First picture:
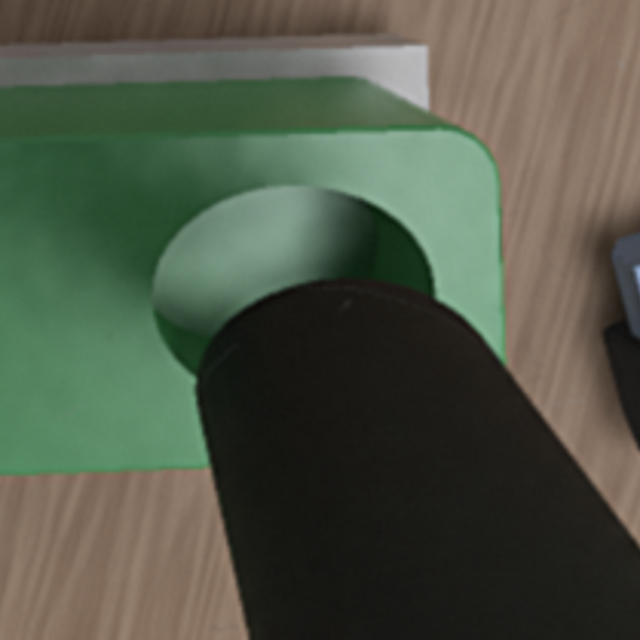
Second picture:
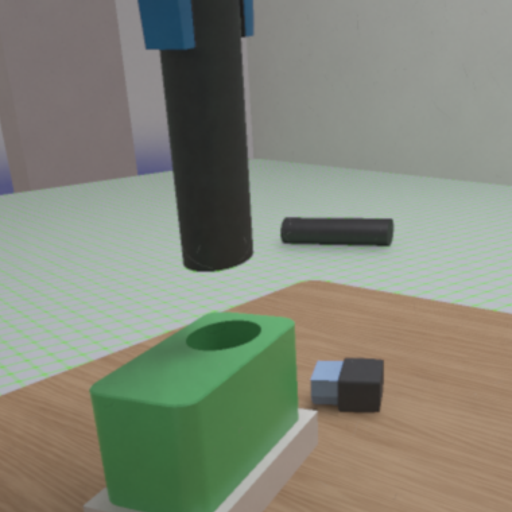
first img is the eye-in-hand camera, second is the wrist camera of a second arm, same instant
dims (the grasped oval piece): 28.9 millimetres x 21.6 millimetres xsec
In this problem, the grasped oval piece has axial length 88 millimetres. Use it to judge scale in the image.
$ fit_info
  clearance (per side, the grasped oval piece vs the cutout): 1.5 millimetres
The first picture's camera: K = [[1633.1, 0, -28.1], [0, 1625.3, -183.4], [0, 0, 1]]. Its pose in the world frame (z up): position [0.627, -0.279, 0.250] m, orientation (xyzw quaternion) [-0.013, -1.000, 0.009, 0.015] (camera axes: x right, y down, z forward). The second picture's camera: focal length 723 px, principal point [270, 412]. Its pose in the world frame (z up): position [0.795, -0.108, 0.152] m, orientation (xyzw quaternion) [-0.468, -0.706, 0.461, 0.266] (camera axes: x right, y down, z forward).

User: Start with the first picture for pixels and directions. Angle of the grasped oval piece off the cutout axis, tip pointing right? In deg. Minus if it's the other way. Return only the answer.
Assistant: 4

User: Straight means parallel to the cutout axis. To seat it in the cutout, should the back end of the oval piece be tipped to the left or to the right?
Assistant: right

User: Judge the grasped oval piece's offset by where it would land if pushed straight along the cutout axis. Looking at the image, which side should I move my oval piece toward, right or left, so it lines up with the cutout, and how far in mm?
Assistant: Right, 1.2 mm

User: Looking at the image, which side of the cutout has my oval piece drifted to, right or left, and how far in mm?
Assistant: Left, 1.2 mm

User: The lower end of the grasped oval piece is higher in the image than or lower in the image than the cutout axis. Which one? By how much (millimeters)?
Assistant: 1.3 mm lower

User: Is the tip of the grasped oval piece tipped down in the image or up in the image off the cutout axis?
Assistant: Up
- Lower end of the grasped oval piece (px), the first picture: [347, 390]
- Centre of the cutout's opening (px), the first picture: [294, 296]
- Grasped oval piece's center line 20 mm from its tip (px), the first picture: [391, 482]
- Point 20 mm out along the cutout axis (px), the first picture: [339, 351]
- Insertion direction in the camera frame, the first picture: [-0.03, 0.02, 1.00]
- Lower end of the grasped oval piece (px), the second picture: [218, 257]
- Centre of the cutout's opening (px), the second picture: [224, 334]
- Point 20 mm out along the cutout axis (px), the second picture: [219, 278]
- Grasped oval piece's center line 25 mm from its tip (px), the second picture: [212, 180]
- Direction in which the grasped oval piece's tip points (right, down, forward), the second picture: [0.04, 0.86, 0.52]
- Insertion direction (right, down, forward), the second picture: [0.06, 0.90, 0.43]
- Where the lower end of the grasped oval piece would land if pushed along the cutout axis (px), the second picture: [225, 336]
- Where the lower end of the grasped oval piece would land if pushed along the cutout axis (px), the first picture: [283, 307]

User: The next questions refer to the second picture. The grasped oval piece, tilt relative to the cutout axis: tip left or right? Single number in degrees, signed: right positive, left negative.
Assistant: 0

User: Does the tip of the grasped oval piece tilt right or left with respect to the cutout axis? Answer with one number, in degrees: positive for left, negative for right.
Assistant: 0
